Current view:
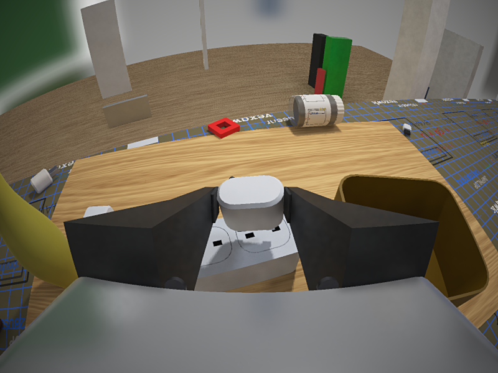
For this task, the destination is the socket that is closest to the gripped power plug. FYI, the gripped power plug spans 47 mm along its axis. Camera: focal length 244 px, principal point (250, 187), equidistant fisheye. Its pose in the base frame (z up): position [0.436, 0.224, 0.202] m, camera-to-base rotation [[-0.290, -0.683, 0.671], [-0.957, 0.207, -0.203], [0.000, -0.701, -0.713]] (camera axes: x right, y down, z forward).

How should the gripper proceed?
Swing the gripped power plug's back end 6 degrees right and 4 degrees farther from the camera, pivoting on its leading end. Twist it 17 degrees counterclockwise, as seen from its back end. Shift the gripped power plug 5 mm right and 4 mm farther from the camera. Then slide it straight in.
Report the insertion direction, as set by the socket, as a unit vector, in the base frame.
[0.00, 0.00, -1.00]
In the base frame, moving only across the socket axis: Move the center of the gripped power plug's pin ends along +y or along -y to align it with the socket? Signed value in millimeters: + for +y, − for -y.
-7
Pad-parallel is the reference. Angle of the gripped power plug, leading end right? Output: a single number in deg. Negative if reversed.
6
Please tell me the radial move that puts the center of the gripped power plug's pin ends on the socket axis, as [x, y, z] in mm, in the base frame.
[2.0, -6.6, 0.0]
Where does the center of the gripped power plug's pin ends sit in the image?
(256, 229)
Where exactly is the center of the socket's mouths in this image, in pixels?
(262, 232)
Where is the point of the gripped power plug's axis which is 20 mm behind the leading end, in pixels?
(253, 214)
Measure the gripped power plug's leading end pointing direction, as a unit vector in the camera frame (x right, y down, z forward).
[0.10, 0.65, 0.75]
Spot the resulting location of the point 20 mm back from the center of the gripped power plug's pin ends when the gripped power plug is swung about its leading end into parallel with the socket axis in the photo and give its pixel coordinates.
(256, 212)
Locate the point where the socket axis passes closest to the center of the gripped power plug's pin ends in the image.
(263, 224)
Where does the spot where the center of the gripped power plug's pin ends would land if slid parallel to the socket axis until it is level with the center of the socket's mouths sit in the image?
(255, 236)
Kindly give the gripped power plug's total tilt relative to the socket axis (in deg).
7
